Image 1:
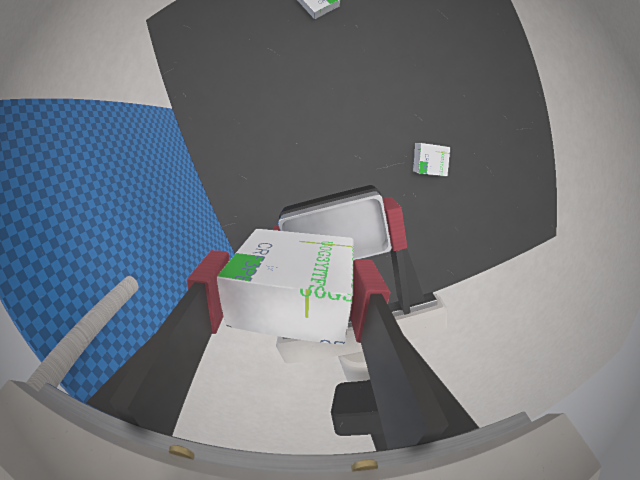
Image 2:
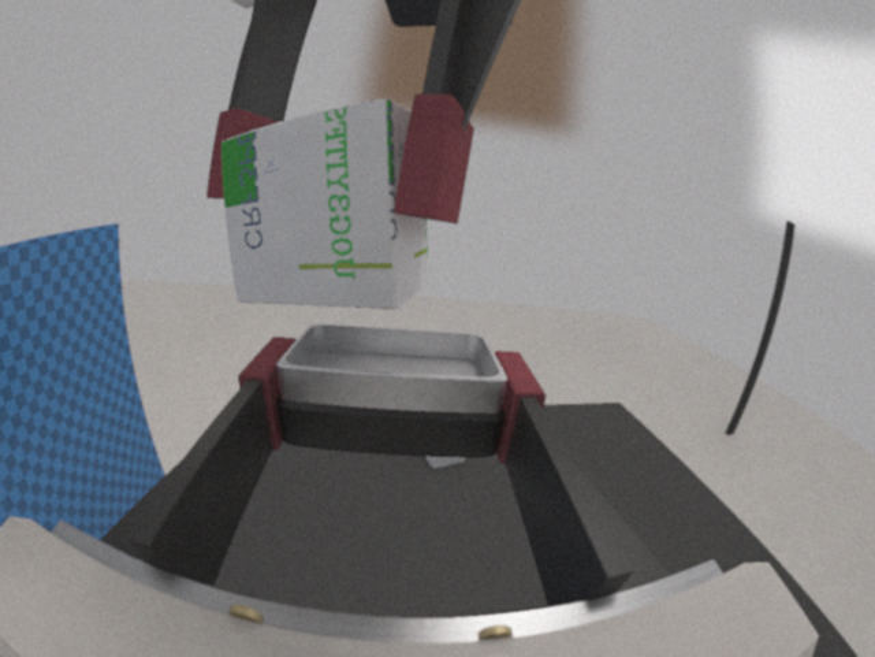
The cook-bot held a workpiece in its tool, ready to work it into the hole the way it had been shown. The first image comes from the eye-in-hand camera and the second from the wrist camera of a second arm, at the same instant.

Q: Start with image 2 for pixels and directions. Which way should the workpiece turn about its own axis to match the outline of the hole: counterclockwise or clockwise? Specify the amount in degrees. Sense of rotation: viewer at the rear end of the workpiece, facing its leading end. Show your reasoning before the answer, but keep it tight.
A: Across its leading end, its midline runs from (265, 290) to (414, 294)
Matched to the hole, that would run from (251, 297) to (419, 287)
So it's rolled about 18° clockwise
=> 18 deg counterclockwise
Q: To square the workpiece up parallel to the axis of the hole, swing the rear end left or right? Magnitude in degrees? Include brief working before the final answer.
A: Leading end at (330, 291)
30 mm back along its center line: (321, 191)
If it were straight, that would be at (334, 191)
The difference has a component of 12.2 px left
At about 3.41 px/mm, that's 12.2 / 3.41 = 3.6 mm
Its rear end leans asin(3.6 / 30) = 7° that way, so its leading end points right
=> 7 deg right
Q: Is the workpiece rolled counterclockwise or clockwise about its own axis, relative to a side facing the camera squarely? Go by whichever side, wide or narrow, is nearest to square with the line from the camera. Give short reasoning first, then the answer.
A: Across its leading end, its midline runs from (265, 290) to (414, 294)
Square to the camera, that would run from (244, 303) to (416, 282)
So it's rolled about 33° clockwise
=> Clockwise
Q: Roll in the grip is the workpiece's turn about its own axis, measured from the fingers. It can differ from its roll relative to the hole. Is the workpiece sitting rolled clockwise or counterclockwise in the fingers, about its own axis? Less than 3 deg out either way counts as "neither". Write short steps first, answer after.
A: Across its leading end, its midline runs from (265, 290) to (414, 294)
Square in the fingers, that would run from (267, 289) to (413, 295)
So it's rolled about 2° counterclockwise
=> neither
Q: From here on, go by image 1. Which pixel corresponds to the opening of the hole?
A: (336, 236)
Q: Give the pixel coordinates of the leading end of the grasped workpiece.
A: (302, 255)
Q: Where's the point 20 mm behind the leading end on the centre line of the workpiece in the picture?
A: (295, 274)
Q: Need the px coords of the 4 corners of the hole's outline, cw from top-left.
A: (279, 222), (379, 196), (389, 249), (296, 271)
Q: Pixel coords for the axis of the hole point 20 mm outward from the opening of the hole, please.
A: (337, 249)
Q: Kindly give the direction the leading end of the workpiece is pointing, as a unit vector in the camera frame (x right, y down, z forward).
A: [0.12, -0.43, 0.90]
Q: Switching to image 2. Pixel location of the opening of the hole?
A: (394, 347)
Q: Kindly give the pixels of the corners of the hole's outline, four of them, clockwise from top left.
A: (313, 324), (481, 334), (503, 377), (280, 363)
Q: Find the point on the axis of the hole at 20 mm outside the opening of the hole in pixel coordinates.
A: (397, 284)
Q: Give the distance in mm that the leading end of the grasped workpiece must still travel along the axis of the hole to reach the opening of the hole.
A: 16.6 mm
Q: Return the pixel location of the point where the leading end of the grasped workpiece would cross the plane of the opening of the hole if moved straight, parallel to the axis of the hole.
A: (330, 343)
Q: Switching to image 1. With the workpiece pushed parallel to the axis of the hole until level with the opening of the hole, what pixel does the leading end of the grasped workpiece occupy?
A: (304, 244)
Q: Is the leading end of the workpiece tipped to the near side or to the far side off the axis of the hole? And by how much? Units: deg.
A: 4 deg to the near side
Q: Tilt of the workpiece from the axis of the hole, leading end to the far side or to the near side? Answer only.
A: Near side
